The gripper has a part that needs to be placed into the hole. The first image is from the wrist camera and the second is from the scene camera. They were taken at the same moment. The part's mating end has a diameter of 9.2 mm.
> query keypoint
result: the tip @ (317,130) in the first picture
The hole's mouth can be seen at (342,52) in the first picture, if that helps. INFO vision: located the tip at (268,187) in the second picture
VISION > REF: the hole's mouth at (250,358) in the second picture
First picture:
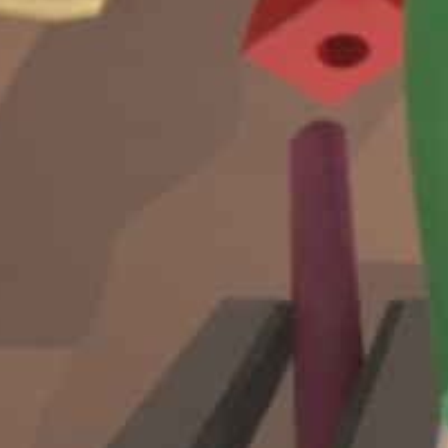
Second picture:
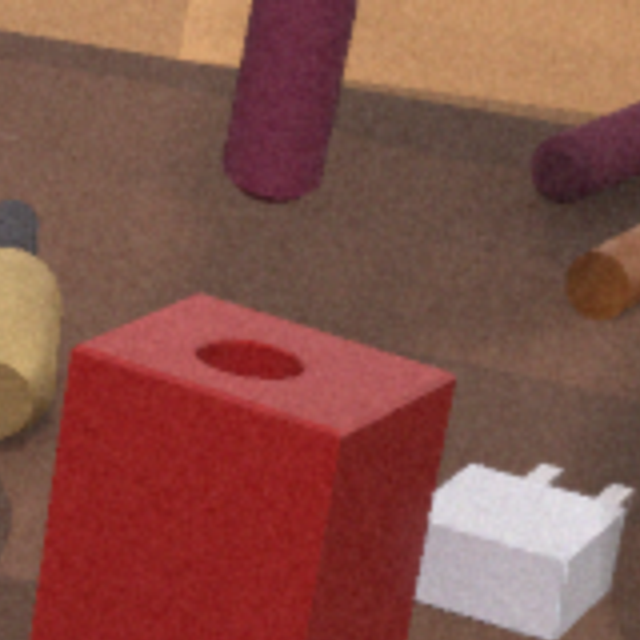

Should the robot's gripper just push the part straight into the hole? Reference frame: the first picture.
No. Swing the part's rear end 12.7 degrees left, pivoting on its tip. Shift the part 2 mm right. Then slide it straight in.

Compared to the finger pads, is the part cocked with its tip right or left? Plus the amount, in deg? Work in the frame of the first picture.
22.8 degrees left
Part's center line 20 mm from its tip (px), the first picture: (323,254)
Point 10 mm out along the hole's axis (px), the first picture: (334,99)
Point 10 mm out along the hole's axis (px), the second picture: (267,254)
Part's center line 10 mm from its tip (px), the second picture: (288,87)
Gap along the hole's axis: 16 mm
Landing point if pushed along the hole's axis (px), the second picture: (241,351)
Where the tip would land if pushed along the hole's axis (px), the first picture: (332,53)

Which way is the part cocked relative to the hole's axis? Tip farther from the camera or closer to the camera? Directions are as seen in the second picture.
Farther

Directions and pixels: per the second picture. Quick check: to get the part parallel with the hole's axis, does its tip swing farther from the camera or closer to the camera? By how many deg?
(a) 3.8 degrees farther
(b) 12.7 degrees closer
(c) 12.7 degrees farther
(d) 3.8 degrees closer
b

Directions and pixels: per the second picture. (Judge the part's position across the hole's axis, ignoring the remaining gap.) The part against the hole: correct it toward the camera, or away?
toward the camera

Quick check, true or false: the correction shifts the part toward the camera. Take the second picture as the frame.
True
